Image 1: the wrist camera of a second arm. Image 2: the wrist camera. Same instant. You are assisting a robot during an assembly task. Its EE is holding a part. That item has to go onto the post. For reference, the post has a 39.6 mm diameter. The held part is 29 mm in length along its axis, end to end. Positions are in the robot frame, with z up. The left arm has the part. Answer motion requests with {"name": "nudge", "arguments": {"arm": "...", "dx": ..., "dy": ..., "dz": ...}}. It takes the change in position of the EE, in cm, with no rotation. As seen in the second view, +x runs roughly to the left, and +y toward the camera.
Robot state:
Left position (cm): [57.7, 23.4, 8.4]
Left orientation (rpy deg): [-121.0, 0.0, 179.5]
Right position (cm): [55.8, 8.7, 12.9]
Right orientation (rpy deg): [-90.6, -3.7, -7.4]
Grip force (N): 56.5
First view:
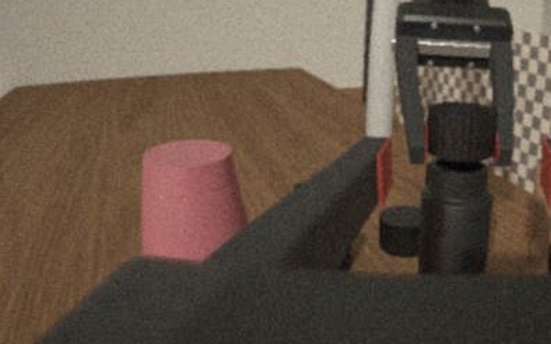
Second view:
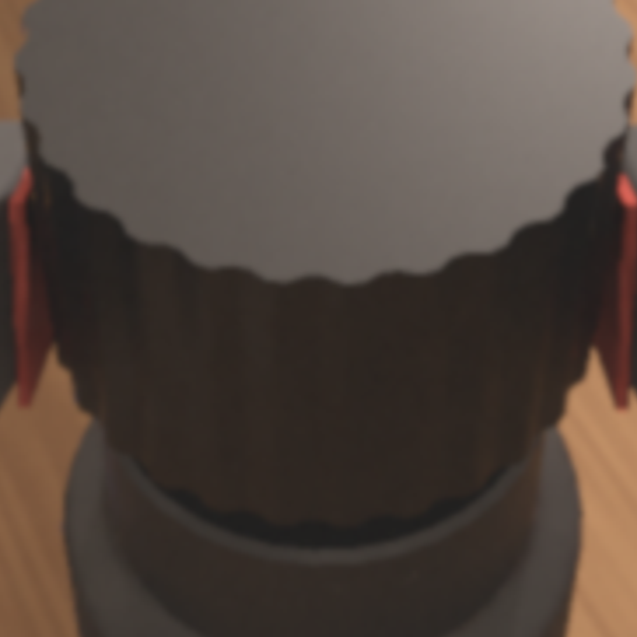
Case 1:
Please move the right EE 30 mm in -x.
{"name": "nudge", "arguments": {"arm": "right", "dx": -3.0, "dy": 0.0, "dz": 0.0}}
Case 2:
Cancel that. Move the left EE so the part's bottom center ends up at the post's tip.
{"name": "nudge", "arguments": {"arm": "left", "dx": 0.0, "dy": 0.0, "dz": -0.9}}
